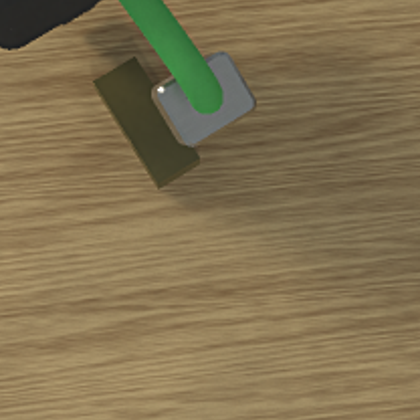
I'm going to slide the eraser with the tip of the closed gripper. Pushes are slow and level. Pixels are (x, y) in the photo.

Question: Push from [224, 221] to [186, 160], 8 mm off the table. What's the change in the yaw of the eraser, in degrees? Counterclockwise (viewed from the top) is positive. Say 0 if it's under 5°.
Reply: 0
